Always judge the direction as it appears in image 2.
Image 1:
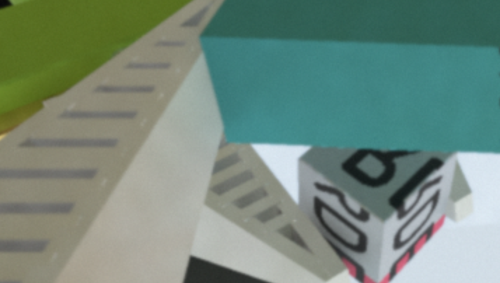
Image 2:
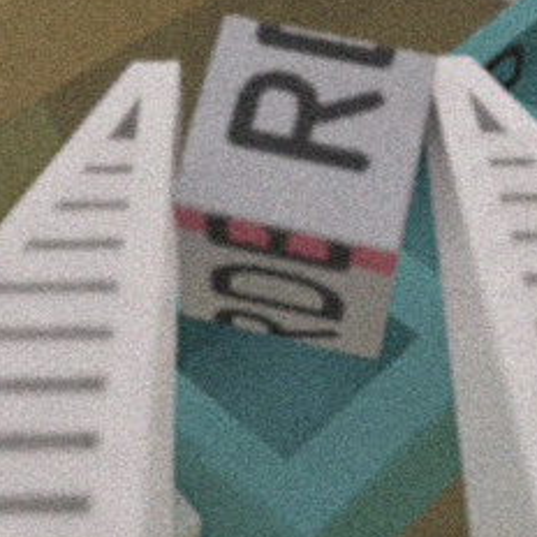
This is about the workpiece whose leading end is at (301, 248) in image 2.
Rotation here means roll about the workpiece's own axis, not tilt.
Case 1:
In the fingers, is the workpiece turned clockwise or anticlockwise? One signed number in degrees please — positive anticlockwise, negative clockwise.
-15
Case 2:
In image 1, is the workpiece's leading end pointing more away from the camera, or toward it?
toward
